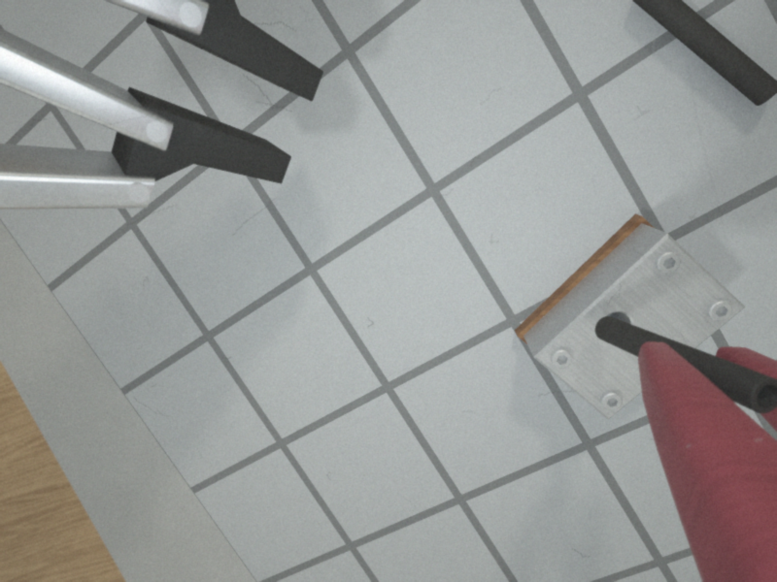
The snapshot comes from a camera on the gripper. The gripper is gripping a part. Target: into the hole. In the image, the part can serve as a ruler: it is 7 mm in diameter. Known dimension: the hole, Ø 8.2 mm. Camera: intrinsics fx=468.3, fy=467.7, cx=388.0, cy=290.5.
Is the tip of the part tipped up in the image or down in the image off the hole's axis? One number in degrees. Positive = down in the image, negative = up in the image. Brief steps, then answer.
Tip at (606, 328)
30 mm back along its center line: (694, 365)
If it were straight, that would be at (655, 381)
The difference has a component of 15.3 px up in the image
At about 4.25 px/mm, that's 15.3 / 4.25 = 3.6 mm
Its tail end leans asin(3.6 / 30) = 7° that way, so its tip points down in the image
Answer: 7
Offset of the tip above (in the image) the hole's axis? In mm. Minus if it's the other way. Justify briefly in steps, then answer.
Tip at (606, 328), hole at (616, 326)
Gap along the axis ≈ 7.0 mm
Pushed straight in, it lands at (597, 319)
Its miss has a component of 6.3 px up in the image
Scale that way ≈ 3.24 px/mm
Offset = 6.3 / 3.24 = 1.9 mm
Answer: 1.9
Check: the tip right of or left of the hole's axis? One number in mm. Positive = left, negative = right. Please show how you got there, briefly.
Tip at (606, 328), hole at (616, 326)
Gap along the axis ≈ 7.0 mm
Pushed straight in, it lands at (597, 319)
Its miss has a component of 20.1 px left
Scale that way ≈ 3.56 px/mm
Offset = 20.1 / 3.56 = 5.6 mm
Answer: 5.6
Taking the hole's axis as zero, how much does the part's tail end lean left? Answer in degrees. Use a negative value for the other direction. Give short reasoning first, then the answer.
Tip at (606, 328)
30 mm back along its center line: (694, 365)
If it were straight, that would be at (655, 381)
The difference has a component of 38.4 px right
At about 4.87 px/mm, that's 38.4 / 4.87 = 7.9 mm
Its tail end leans asin(7.9 / 30) = 15° that way, so its tip points left
Answer: -15
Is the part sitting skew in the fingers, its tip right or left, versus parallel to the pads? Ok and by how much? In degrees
Left, 15°
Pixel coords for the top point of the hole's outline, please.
(619, 312)
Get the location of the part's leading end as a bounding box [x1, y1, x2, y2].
[594, 316, 617, 340]
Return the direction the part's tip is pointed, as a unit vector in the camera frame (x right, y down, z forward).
[-0.18, -0.19, 0.97]
